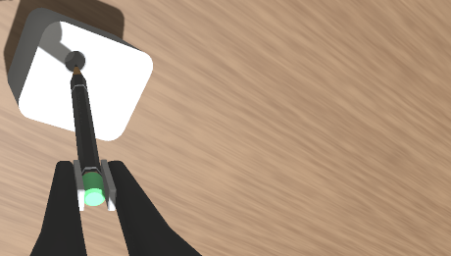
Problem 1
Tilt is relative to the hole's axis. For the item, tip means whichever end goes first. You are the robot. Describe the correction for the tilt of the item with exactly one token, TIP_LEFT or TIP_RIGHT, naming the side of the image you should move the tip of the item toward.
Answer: TIP_LEFT
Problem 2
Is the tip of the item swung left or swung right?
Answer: It's swung right.
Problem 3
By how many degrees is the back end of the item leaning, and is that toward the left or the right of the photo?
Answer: 11.1°, toward the left.
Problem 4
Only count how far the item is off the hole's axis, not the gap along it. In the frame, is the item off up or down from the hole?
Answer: down
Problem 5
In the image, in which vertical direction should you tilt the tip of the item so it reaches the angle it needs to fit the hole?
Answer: Down
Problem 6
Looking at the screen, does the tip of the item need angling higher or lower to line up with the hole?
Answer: Lower
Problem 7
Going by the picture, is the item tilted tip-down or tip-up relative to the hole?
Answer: tip-up
